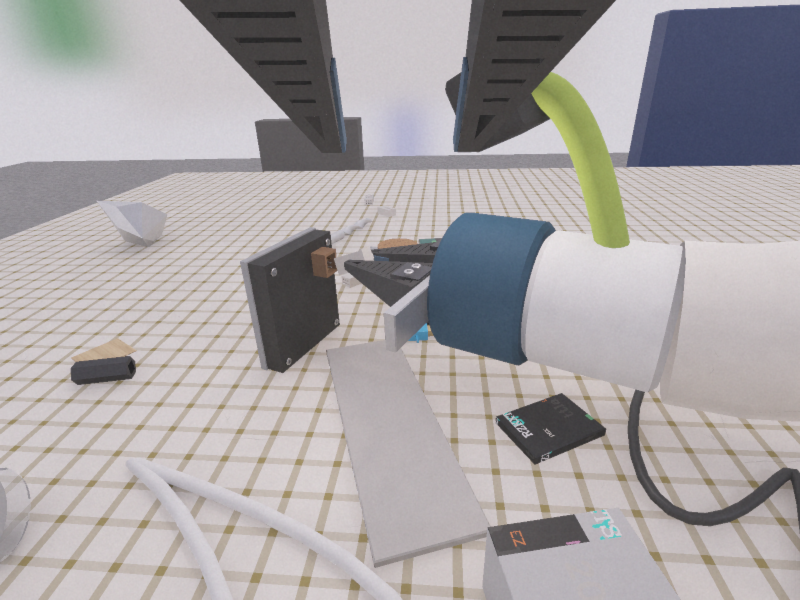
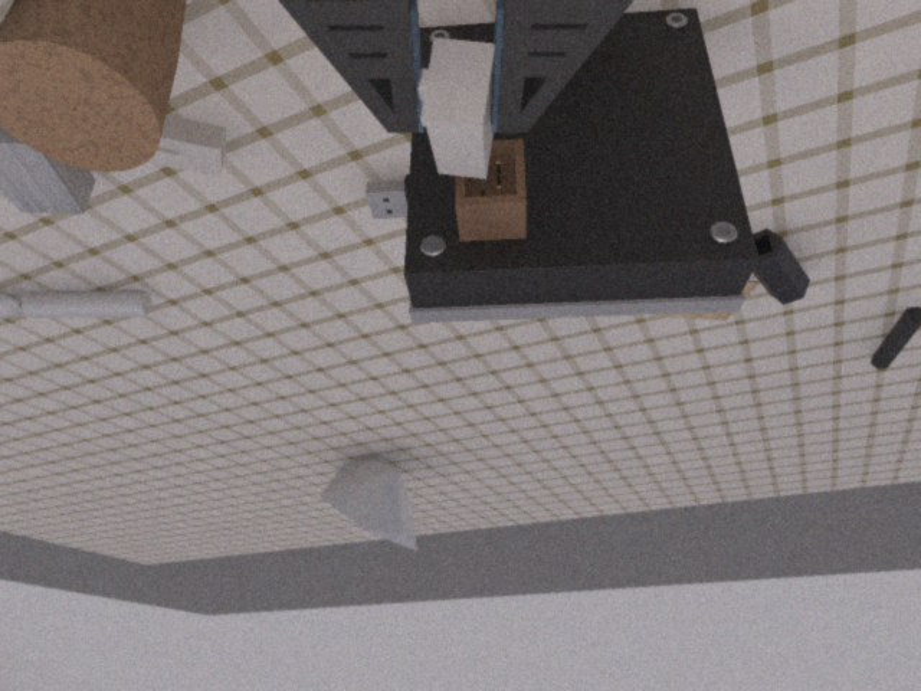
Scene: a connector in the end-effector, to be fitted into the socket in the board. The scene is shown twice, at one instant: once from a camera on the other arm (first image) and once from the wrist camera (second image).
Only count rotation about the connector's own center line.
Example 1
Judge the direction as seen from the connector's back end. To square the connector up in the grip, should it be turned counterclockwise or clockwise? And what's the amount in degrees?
Counterclockwise, 9°
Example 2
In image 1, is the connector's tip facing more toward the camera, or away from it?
Away
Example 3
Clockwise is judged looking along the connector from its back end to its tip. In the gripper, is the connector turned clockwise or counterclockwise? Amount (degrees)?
Clockwise, 9°
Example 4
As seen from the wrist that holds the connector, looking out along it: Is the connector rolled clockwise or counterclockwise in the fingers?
Clockwise
